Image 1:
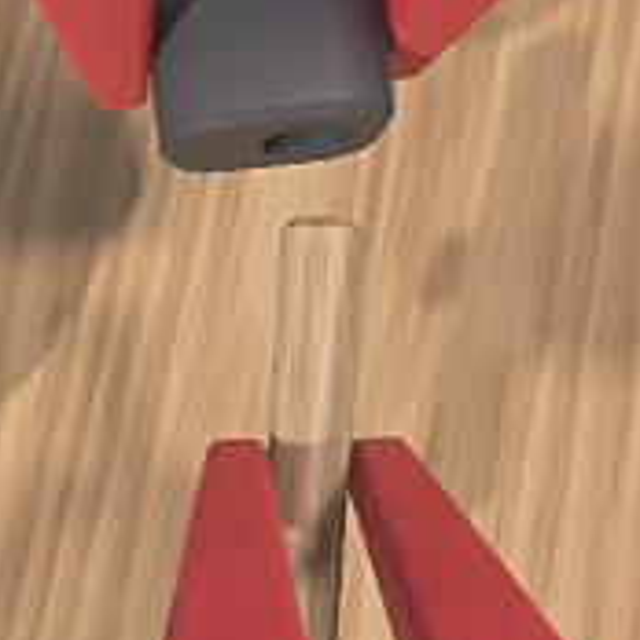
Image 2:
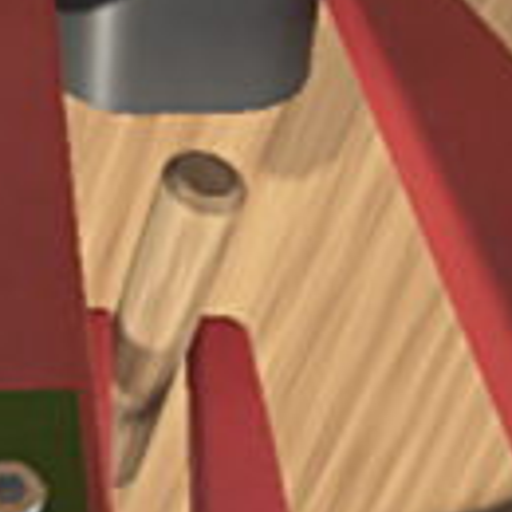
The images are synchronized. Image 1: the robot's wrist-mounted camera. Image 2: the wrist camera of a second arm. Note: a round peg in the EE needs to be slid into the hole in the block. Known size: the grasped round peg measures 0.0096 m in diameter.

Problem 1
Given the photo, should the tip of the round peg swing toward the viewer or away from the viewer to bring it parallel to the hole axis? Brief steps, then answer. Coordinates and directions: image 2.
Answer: Tip at [207, 173]
50 mm back along its center line: [114, 430]
If it were straight, that would be at [178, 465]
The difference has a component of 19.3 px away from the viewer
At about 6.44 px/mm, that's 19.3 / 6.44 = 3.0 mm
Its back end leans asin(3.0 / 50) = 3° that way, so its tip points toward the viewer
Answer: Away
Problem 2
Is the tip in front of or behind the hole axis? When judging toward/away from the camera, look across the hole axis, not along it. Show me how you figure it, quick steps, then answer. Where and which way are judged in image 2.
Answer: Image 2: tip at [207, 173], hole at [209, 64]
Image 1: tip at [323, 219], hole at [307, 140]
Let g be the gap along the axis, d the offset away from image 2's camera, and s the offset to the right in image 2
s ≈ 1.0 mm
In image 2 it looks 11.9 mm out along the axis: 0.8 g - 0.6 d = 11.9
In image 1 it looks 8.9 mm out along the axis: 0.96 g + 0.27 d - 0.01 s = 8.9
Solving: g = 10.8 mm, d = -5.4 mm
Answer: In front
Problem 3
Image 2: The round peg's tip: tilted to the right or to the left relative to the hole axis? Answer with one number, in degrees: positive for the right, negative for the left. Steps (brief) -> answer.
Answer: Tip at [207, 173]
50 mm back along its center line: [114, 430]
If it were straight, that would be at [178, 465]
The difference has a component of 67.9 px to the left
At about 7.78 px/mm, that's 67.9 / 7.78 = 8.7 mm
Its back end leans asin(8.7 / 50) = 10° that way, so its tip points to the right
Answer: +10
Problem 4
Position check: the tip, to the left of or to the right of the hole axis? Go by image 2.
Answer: Right
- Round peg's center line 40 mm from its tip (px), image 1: [301, 565]
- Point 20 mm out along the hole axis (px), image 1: [325, 307]
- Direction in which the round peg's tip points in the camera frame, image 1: [0.05, -0.99, -0.10]
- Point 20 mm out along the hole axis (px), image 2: [196, 201]
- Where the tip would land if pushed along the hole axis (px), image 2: [215, 96]
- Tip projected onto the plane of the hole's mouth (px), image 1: [312, 126]
